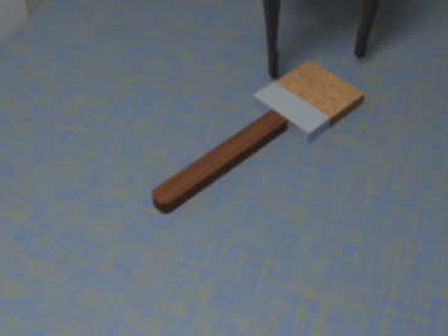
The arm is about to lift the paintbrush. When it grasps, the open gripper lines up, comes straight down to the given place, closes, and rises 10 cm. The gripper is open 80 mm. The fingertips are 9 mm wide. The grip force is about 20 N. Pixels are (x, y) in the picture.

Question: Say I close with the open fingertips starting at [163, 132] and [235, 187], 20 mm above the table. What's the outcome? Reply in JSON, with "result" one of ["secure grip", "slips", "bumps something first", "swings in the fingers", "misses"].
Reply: {"result": "misses"}
